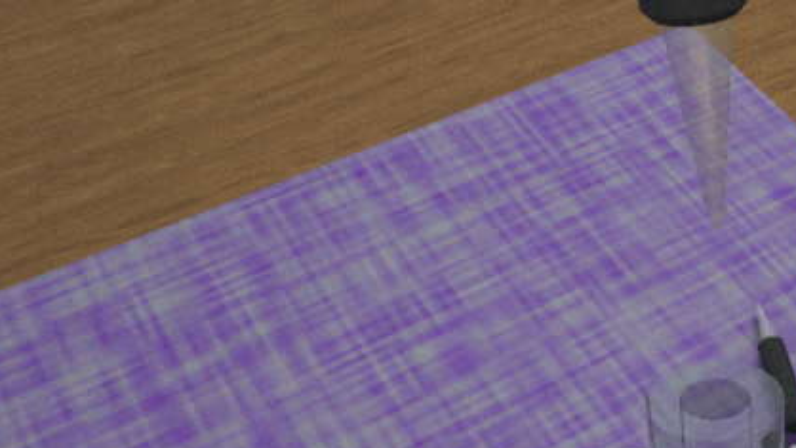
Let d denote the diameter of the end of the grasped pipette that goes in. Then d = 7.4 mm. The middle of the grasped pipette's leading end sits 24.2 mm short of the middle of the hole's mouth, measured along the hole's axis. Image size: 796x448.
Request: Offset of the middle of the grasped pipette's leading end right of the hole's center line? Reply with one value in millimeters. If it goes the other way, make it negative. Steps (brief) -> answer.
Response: Tip at (717, 225), hole at (715, 398)
Gap along the axis ≈ 24.2 mm
Pushed straight in, it lands at (722, 397)
Its miss has a component of 7.4 px right
Scale that way ≈ 7.52 px/mm
Offset = 7.4 / 7.52 = 1.0 mm
Final answer: 1.0

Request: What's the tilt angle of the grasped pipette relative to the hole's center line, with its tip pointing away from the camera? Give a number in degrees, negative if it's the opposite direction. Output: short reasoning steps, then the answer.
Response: Tip at (717, 225)
20 mm back along its center line: (698, 39)
If it were straight, that would be at (711, 37)
The difference has a component of 0.9 px towards the camera
At about 2.89 px/mm, that's 0.9 / 2.89 = 0.3 mm
Its back end leans asin(0.3 / 20) = 1° that way, so its tip points away from the camera
Final answer: 1

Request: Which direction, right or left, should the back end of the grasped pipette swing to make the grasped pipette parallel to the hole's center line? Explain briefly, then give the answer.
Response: Tip at (717, 225)
20 mm back along its center line: (698, 39)
If it were straight, that would be at (711, 37)
The difference has a component of 13.1 px left
At about 9.89 px/mm, that's 13.1 / 9.89 = 1.3 mm
Its back end leans asin(1.3 / 20) = 4° that way, so its tip points right
Final answer: Right

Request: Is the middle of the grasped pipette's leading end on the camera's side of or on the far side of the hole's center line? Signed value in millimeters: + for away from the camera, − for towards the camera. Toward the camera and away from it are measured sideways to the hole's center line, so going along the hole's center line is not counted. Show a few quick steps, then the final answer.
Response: Tip at (717, 225), hole at (715, 398)
Gap along the axis ≈ 24.2 mm
Pushed straight in, it lands at (722, 397)
Its miss has a component of 0.8 px away from the camera
Scale that way ≈ 4.35 px/mm
Offset = 0.8 / 4.35 = 0.2 mm
Final answer: 0.2
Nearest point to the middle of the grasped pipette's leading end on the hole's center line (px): (708, 226)
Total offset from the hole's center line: 1.0 mm
